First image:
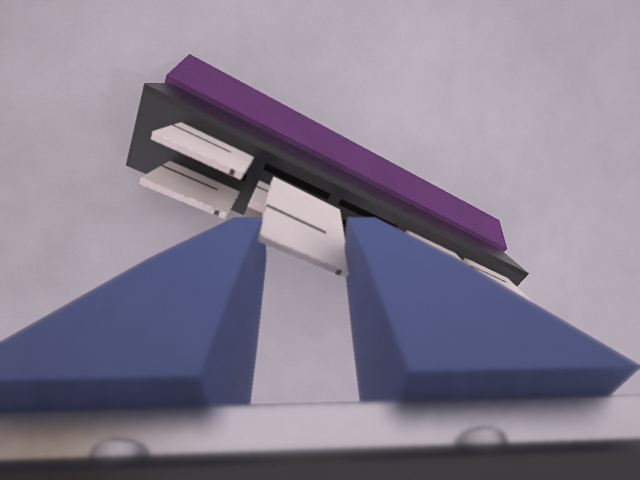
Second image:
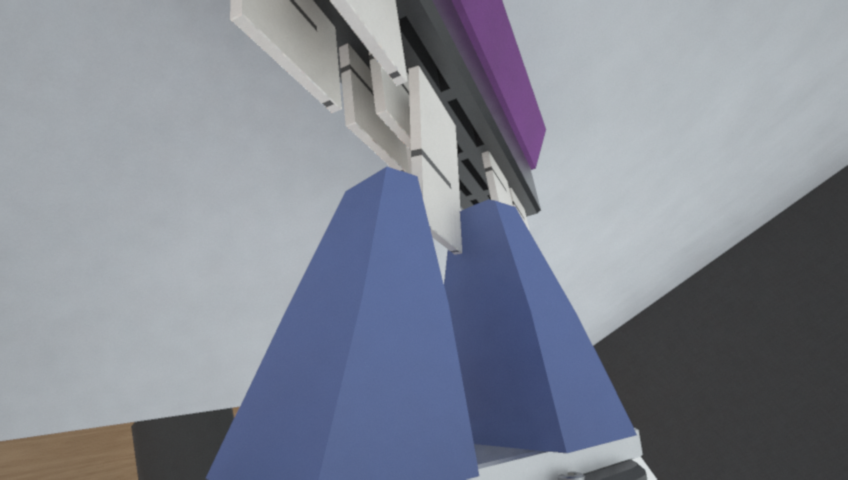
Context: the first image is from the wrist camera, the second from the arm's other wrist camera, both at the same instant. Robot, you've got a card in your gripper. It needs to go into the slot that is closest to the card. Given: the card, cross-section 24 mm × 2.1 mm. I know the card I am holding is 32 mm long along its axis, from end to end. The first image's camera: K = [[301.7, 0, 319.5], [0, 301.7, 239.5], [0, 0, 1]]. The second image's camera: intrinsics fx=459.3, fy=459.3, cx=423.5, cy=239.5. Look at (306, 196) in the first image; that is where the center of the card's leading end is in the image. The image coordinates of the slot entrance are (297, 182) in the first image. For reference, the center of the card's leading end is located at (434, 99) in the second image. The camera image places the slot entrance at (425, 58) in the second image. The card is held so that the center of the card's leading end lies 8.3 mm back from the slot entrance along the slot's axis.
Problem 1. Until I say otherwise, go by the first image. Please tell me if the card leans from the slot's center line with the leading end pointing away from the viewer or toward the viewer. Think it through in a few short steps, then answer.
If it were straight, the card would be seen about 19° from end-on
It's seen about 27° from end-on
Its back end leans 27 - 19 = 8° away from the viewer, so its leading end points toward the viewer
So: Toward
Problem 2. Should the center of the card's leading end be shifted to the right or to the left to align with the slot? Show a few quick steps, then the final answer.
Leading end at (306, 196), slot at (297, 182)
Gap along the axis ≈ 8.3 mm
Pushed straight in, it lands at (306, 188)
Its miss has a component of 8.6 px to the right
Scale that way ≈ 2.91 px/mm
Offset = 8.6 / 2.91 = 3.0 mm
So: Left
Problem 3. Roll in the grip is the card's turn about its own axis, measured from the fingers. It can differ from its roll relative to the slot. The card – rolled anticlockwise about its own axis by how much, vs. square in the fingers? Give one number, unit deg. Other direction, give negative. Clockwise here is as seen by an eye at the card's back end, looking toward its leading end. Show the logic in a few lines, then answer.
Across its leading end, its midline runs from (272, 179) to (338, 211)
Square in the fingers, that would run from (269, 195) to (343, 196)
So it's rolled about 28° clockwise
So: -28
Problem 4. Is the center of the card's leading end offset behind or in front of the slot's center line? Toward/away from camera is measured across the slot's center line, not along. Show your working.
The first image: leading end at (306, 196), slot at (297, 182)
The second image: leading end at (434, 99), slot at (425, 58)
Let g be the gap along the axis, d the offset away from the first image's camera, and s the offset to the right in the first image
s ≈ 2.9 mm
In the first image it looks 4.2 mm out along the axis: 0.29 g + 0.96 d - 0.05 s = 4.2
In the second image it looks 8.5 mm out along the axis: 0.73 g + 0.45 d + 0.51 s = 8.5
Solving: g = 8.4 mm, d = 2.0 mm
So: Behind
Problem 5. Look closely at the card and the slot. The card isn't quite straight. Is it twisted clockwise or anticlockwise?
clockwise
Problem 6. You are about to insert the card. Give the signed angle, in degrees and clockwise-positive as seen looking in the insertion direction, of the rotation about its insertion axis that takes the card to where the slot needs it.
-3°
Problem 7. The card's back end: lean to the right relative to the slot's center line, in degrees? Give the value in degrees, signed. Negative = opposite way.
-1
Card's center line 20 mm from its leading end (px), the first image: (305, 230)
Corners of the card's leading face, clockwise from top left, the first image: (273, 176), (339, 209), (336, 214), (271, 181)
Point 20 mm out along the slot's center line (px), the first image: (296, 202)
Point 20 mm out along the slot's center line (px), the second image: (438, 135)
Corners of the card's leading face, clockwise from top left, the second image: (408, 67), (418, 65), (455, 125), (447, 126)
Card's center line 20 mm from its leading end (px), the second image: (438, 184)
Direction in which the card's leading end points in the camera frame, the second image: [-0.03, -0.96, 0.29]
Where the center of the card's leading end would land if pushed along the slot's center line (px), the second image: (429, 69)
